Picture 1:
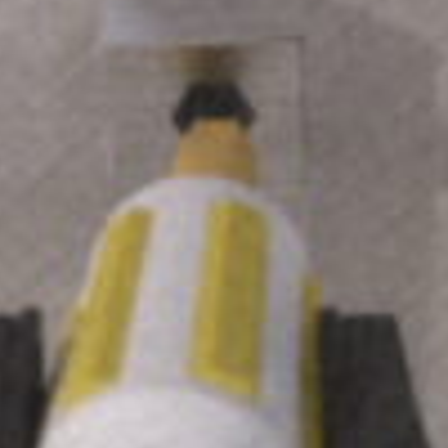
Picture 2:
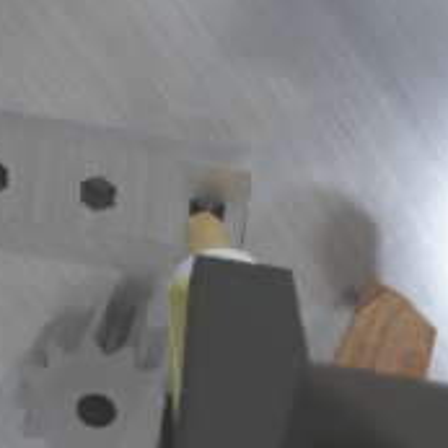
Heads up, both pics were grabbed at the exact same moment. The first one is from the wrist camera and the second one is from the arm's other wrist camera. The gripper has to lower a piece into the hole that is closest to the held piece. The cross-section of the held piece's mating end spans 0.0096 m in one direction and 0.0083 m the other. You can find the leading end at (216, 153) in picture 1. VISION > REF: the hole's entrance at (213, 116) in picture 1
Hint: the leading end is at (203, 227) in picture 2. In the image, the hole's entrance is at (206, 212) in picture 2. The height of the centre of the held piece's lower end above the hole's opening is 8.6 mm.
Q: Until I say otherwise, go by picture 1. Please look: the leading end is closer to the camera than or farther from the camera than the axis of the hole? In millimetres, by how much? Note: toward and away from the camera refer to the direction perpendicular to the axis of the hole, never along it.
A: 0 mm
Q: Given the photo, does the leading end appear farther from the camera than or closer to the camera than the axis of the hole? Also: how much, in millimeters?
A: 0 mm
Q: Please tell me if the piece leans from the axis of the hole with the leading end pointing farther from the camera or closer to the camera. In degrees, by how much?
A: farther, 11 degrees
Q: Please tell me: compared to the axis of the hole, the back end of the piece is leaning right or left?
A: left
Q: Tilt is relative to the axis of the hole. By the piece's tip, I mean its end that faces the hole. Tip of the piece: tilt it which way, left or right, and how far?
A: 4° to the left
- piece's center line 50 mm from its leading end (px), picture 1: (189, 351)
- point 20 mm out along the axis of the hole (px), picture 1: (217, 208)
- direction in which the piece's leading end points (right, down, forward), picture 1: [0.07, -0.27, 0.96]
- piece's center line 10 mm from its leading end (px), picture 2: (207, 245)
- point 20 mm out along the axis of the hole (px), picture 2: (197, 248)
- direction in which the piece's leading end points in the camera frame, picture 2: [-0.12, -0.32, 0.94]
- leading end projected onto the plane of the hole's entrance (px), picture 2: (206, 212)
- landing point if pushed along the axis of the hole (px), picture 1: (215, 115)
